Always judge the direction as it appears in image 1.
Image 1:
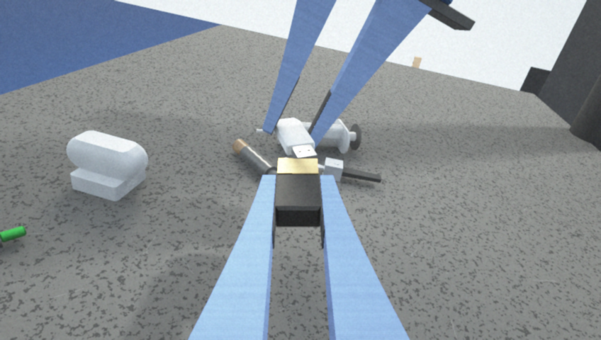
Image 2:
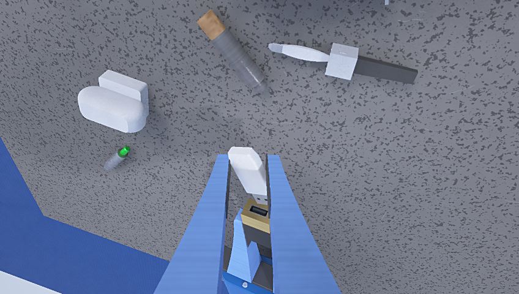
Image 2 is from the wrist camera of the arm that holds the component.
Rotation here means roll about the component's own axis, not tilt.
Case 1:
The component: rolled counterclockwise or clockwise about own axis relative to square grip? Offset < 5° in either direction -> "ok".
counterclockwise
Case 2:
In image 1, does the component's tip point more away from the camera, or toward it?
toward
